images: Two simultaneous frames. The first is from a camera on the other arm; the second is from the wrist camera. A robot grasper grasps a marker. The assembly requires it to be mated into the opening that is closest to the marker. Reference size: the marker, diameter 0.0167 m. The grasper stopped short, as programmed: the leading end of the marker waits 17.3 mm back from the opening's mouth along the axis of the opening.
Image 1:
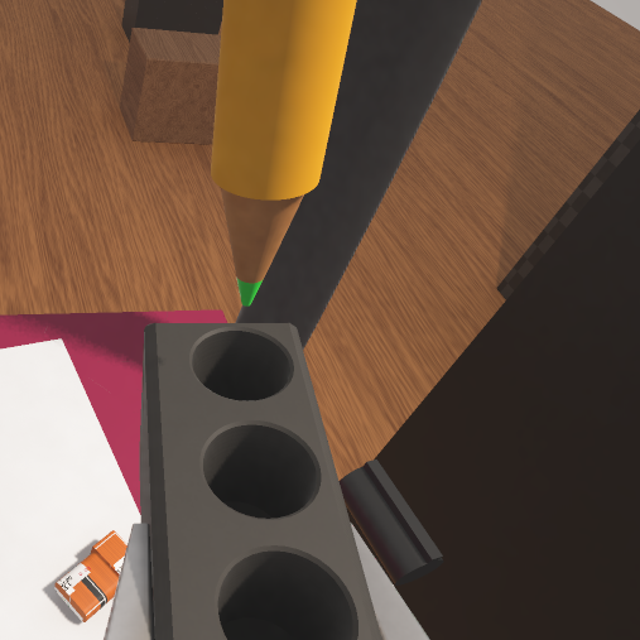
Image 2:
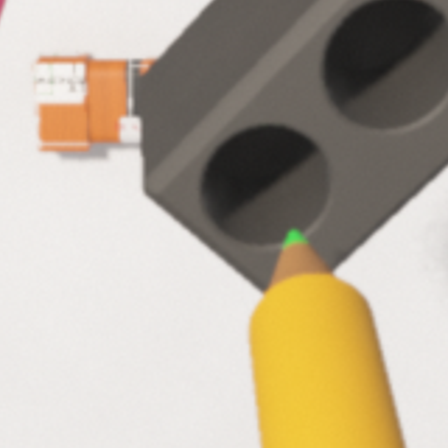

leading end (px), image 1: (246, 303)
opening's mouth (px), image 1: (241, 361)
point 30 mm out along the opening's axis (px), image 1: (266, 239)
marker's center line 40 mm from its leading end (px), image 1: (278, 74)
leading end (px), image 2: (294, 235)
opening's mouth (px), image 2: (266, 188)
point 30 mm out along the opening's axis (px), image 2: (286, 276)
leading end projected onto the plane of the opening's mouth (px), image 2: (282, 187)
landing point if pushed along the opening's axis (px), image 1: (233, 368)
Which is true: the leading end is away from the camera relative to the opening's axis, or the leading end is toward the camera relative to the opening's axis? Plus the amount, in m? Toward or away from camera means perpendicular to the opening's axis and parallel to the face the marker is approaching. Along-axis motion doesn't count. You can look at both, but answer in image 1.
toward, 0.002 m
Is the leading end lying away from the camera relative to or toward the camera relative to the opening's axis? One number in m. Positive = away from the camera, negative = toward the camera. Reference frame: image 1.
-0.002
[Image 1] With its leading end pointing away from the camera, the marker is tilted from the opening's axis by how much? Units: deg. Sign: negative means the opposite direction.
-3
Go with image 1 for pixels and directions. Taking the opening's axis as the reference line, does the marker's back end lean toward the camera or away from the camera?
away
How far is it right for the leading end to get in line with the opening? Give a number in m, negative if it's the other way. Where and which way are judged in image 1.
0.001
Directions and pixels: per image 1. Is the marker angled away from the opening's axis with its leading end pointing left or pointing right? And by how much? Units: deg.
right, 2°
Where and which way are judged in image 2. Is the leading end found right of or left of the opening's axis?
right
